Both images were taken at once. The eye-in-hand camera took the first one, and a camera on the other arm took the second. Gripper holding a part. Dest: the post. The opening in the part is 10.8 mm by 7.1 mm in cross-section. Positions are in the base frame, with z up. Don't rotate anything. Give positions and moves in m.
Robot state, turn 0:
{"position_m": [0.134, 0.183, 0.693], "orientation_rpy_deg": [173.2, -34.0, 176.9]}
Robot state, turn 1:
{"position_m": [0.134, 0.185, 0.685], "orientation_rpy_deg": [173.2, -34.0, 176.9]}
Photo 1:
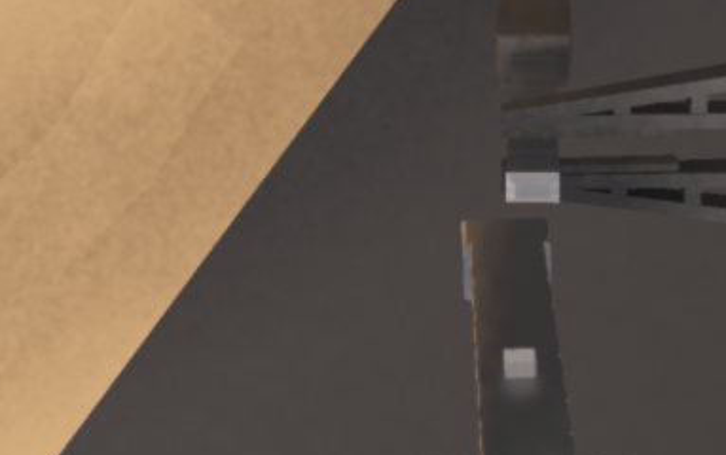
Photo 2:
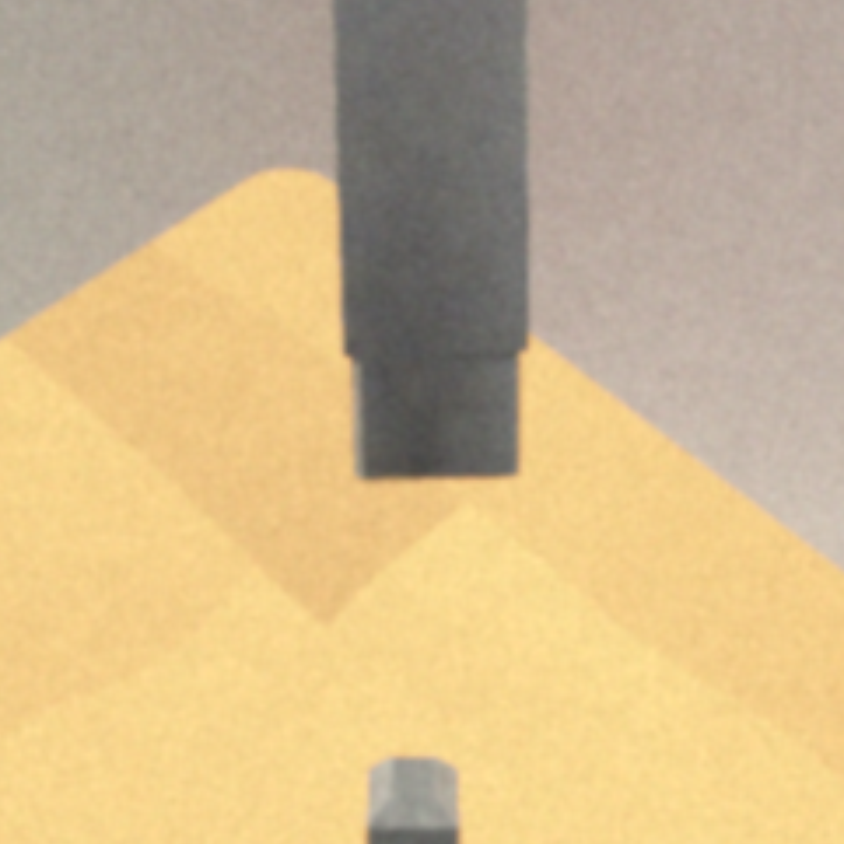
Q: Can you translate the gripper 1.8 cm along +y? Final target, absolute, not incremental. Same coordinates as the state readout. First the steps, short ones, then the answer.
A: Now at [0.134, 0.185, 0.685]
Move by [0.000, 0.018, 0.000]
x: 0.134 + 0.000 = 0.134
y: 0.185 + 0.018 = 0.203
z: 0.685 + 0.000 = 0.685
So: [0.134, 0.203, 0.685]
